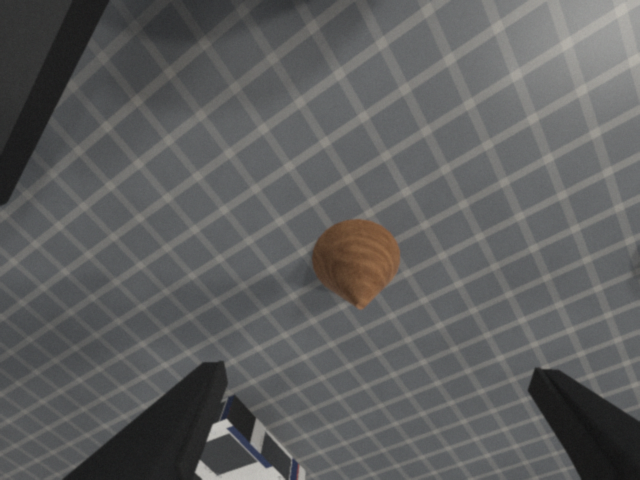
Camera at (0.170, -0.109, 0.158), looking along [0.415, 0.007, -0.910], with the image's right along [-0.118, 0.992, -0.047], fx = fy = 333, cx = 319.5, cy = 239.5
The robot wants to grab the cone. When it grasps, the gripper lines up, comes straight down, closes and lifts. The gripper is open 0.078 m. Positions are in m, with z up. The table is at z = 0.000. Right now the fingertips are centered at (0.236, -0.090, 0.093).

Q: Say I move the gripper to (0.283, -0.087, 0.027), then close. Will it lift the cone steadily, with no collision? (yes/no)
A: no

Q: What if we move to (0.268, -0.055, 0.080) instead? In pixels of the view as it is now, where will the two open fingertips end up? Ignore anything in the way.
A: (339, 423) and (575, 430)

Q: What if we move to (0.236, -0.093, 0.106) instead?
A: (195, 412) and (545, 422)

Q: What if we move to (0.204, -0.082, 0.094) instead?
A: (258, 272) and (625, 274)

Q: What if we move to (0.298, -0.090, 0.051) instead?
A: (254, 399) and (427, 404)
